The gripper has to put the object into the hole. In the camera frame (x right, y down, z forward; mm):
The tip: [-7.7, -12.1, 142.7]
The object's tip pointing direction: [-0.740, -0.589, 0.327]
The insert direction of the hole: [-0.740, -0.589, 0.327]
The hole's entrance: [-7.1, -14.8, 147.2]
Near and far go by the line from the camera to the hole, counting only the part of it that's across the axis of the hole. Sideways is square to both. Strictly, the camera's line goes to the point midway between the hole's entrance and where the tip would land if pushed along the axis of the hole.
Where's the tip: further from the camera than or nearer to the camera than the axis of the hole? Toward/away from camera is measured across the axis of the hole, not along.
Nearer
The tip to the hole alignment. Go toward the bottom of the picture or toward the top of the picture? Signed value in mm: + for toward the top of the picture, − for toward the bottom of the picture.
2
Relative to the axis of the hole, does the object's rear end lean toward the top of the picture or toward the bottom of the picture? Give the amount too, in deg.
0°
